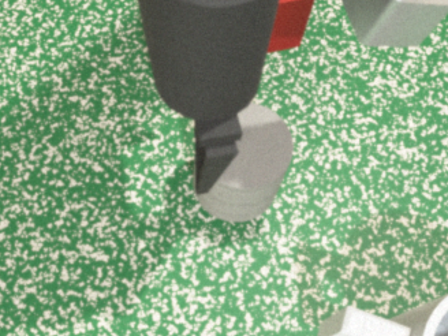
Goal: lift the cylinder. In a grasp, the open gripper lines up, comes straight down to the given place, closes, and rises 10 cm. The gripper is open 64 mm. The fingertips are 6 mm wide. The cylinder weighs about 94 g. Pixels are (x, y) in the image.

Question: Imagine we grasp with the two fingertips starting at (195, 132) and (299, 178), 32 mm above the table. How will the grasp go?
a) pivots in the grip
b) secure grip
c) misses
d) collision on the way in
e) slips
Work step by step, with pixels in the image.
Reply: Way in: clear.
The fingers overlap it by 17 mm from their tips.
Width at the pads: 51 mm
Once gripped, the pads press on it head-on.
Weight: about 94 g
Center of mass: (239, 164), 4 mm horizontally from the middle of where it's gripped
The pads can hold that.
Answer: b
